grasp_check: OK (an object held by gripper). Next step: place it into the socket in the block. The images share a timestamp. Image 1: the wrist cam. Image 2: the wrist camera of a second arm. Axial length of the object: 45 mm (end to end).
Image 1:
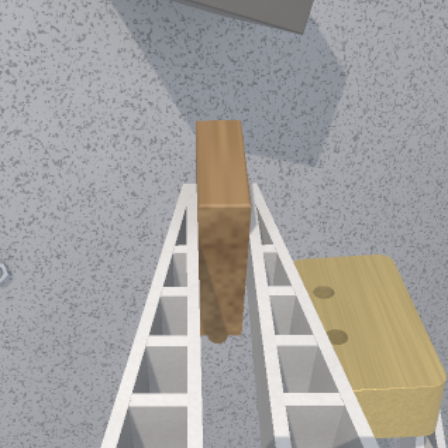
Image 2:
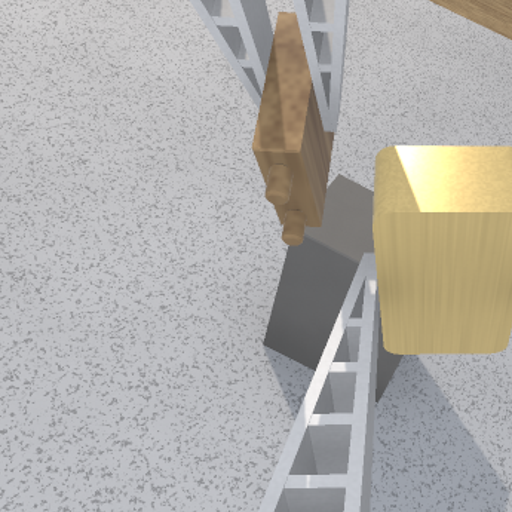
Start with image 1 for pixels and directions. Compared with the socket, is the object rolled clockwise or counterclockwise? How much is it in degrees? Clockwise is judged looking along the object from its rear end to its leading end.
0.0°
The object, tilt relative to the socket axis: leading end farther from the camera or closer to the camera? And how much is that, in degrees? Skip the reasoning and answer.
Farther, 8.6°
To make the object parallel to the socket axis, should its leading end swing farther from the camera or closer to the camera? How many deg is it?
Closer, 8.6°
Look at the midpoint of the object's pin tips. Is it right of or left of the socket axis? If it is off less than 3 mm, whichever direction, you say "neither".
Left
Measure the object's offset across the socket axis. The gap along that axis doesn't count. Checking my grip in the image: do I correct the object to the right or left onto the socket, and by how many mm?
Right, 27.8 mm
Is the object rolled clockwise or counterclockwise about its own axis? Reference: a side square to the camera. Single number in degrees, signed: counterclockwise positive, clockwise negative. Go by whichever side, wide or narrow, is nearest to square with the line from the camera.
3.6
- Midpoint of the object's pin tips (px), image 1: (216, 309)
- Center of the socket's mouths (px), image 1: (329, 313)
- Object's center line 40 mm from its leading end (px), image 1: (220, 179)
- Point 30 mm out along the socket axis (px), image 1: (335, 209)
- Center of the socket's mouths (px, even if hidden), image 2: (414, 234)
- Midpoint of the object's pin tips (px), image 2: (284, 222)
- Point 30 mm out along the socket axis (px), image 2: (414, 136)
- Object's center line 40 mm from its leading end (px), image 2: (308, 78)
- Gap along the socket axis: 3.5 mm
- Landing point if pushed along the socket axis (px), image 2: (282, 234)
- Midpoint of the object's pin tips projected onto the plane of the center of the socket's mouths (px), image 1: (217, 320)
